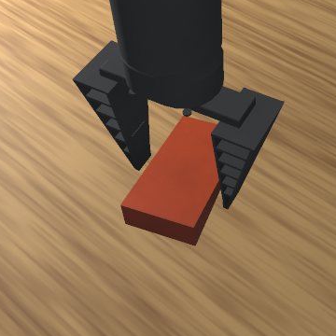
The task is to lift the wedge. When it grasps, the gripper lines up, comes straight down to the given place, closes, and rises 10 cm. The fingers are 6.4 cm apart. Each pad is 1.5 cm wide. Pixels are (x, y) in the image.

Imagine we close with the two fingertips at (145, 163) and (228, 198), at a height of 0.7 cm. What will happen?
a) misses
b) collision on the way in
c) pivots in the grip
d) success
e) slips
d
